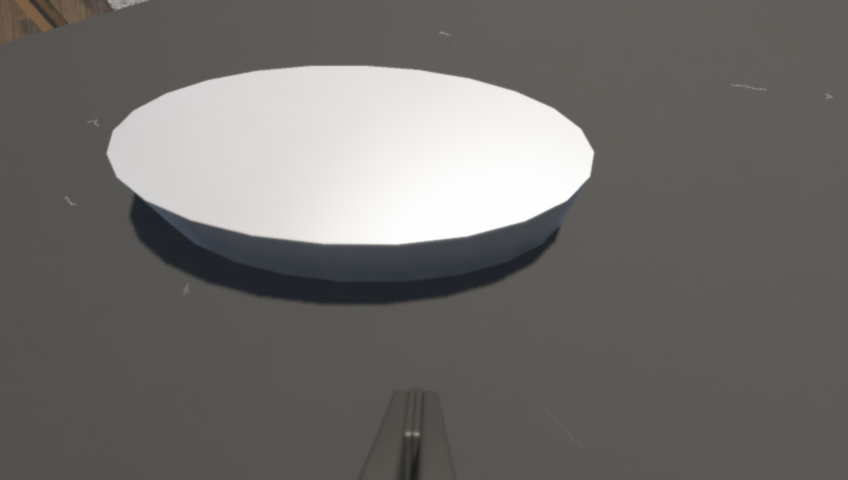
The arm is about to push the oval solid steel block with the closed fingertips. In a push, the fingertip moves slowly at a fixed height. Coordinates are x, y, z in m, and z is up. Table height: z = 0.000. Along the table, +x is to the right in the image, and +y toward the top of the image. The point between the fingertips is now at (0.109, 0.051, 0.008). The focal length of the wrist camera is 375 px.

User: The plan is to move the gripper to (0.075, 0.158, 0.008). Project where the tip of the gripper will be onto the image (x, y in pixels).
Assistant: (345, 148)

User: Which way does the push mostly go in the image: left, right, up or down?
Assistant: up

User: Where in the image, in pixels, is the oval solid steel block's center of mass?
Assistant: (353, 168)

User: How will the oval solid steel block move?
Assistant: It slides along with almost no turn.

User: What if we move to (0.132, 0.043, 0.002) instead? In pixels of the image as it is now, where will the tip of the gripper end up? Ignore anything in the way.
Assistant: (489, 436)

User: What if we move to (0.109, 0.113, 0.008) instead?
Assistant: (417, 234)
